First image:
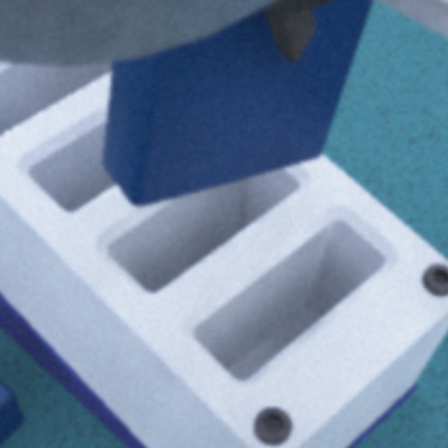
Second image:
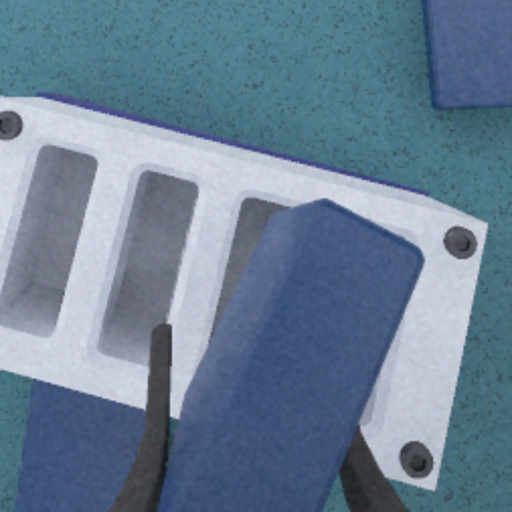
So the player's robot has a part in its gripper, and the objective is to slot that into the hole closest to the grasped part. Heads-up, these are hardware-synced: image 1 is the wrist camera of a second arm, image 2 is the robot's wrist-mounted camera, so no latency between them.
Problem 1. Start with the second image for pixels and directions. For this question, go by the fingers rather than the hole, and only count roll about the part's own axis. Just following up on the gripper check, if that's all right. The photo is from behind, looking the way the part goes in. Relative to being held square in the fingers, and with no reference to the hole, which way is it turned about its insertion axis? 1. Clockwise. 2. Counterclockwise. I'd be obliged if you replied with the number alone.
1

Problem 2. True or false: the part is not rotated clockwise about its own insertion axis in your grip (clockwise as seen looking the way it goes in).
False

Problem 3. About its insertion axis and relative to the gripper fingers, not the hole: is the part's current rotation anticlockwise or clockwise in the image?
clockwise

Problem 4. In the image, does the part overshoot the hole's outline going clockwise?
Yes.

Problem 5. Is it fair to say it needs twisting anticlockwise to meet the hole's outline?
Yes

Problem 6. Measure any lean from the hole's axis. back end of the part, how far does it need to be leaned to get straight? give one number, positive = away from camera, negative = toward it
+11°

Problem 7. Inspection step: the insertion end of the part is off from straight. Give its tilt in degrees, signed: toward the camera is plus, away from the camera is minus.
-11°
